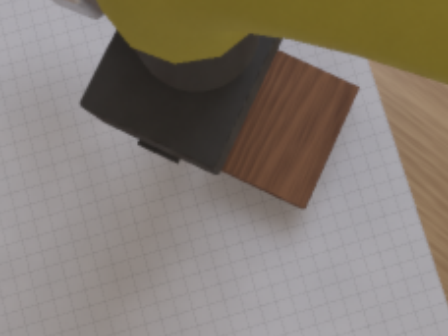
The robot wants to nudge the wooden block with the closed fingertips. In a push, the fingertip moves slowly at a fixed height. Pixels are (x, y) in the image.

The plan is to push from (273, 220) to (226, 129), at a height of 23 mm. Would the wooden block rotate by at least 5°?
Yes.
